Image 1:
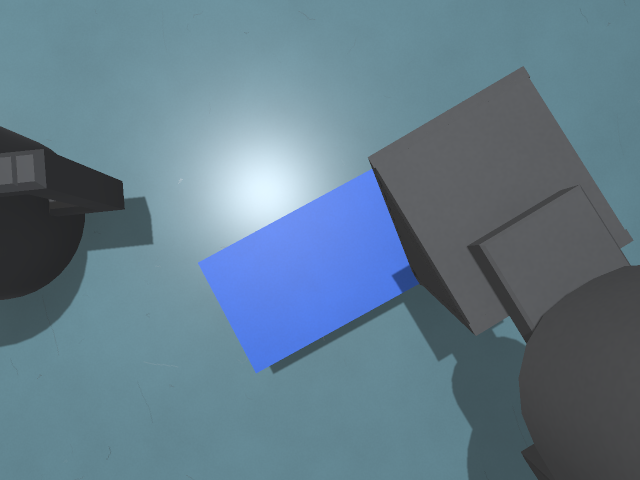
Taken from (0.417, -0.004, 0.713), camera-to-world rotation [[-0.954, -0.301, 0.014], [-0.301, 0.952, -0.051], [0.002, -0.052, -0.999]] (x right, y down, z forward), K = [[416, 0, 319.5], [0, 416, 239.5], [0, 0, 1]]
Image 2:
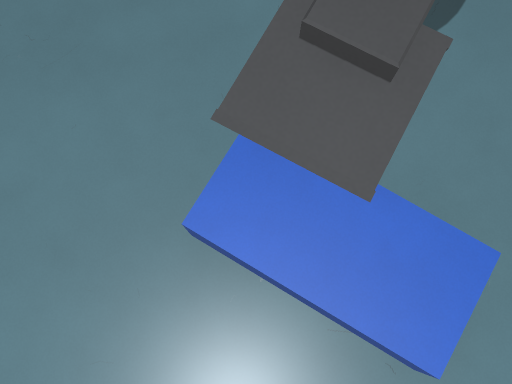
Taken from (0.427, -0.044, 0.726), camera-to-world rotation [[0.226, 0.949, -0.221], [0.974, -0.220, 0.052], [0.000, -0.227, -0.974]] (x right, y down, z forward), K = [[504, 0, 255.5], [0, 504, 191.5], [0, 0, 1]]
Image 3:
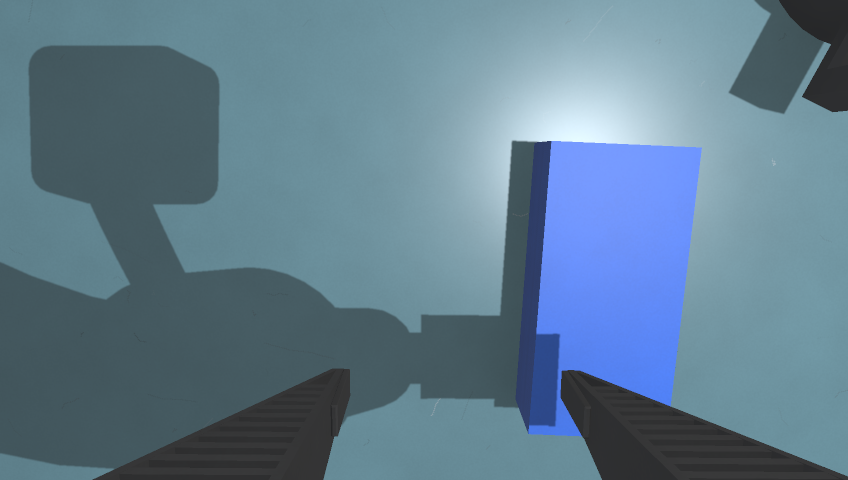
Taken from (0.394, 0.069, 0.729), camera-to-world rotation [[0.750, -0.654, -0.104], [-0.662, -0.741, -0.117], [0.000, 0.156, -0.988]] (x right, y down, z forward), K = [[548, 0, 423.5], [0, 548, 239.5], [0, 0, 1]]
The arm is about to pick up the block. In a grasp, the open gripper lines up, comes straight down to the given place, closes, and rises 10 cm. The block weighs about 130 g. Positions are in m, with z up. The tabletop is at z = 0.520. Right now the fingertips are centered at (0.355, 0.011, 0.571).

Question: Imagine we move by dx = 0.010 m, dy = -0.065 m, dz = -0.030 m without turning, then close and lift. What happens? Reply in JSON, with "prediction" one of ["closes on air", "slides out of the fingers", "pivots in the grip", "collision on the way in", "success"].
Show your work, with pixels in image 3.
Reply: Open fingertips: (499, 458) and (673, 459)
Their height above the table: 0.022 m
Way in: clear.
Between the pads: nothing. They close 0.007 m to the side of it.
Answer: {"prediction": "closes on air"}

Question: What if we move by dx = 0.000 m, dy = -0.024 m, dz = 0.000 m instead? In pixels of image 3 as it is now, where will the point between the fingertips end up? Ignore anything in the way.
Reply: (505, 437)

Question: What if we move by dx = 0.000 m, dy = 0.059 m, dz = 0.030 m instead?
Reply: (299, 258)
